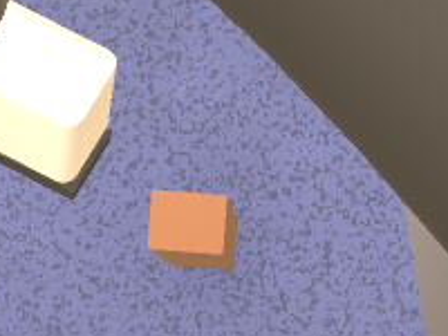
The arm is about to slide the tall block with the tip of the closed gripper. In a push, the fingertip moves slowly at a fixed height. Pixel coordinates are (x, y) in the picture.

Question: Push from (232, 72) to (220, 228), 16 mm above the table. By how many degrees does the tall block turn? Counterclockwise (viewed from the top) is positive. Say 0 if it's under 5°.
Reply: -22

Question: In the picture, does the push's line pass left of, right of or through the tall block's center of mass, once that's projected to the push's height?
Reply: Right of it

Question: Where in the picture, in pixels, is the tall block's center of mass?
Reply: (196, 233)
